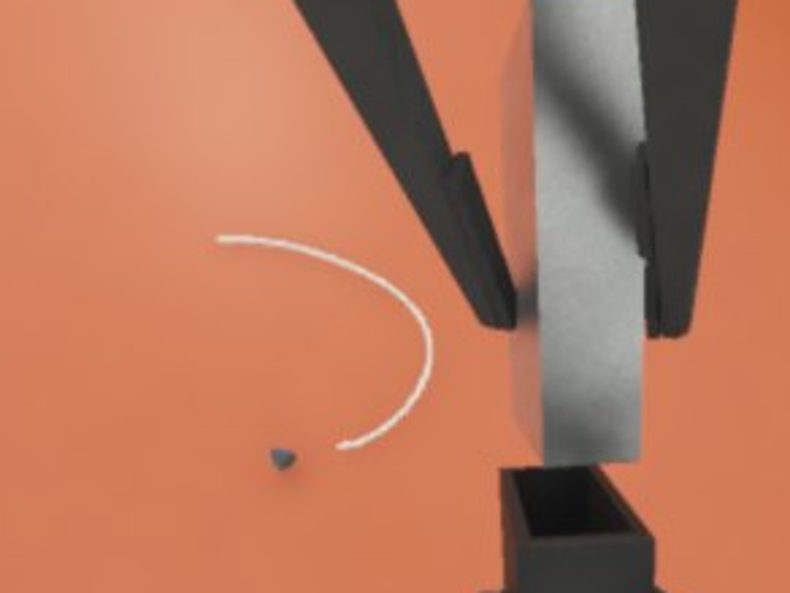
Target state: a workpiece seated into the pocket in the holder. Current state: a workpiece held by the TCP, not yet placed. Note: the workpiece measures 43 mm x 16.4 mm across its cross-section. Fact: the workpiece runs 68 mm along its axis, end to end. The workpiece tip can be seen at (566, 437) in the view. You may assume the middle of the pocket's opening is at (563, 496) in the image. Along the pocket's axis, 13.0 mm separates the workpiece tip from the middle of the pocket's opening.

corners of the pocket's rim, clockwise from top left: (511, 470), (587, 465), (635, 532), (530, 538)
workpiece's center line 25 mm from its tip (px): (564, 305)
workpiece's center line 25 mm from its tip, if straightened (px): (564, 305)
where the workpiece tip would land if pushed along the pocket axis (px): (567, 500)
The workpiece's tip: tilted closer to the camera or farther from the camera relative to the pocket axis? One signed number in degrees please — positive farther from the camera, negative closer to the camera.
0
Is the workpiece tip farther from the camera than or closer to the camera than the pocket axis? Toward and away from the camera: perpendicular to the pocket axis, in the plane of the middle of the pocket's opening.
closer
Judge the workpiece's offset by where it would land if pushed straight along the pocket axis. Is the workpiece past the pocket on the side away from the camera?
No
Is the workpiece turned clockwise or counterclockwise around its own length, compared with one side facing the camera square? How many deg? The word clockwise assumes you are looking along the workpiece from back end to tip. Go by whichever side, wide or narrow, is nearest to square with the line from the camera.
11° counterclockwise
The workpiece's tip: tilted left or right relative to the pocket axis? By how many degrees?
0°
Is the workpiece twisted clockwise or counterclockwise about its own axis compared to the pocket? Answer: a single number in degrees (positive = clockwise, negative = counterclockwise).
-3
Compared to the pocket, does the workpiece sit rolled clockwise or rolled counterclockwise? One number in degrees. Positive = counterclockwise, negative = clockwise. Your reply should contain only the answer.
3
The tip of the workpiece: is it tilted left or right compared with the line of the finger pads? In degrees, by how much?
4° right
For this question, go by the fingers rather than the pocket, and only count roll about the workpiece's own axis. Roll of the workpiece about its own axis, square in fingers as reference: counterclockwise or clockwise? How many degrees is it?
27° counterclockwise
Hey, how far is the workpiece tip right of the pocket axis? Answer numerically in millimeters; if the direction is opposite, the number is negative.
0.8
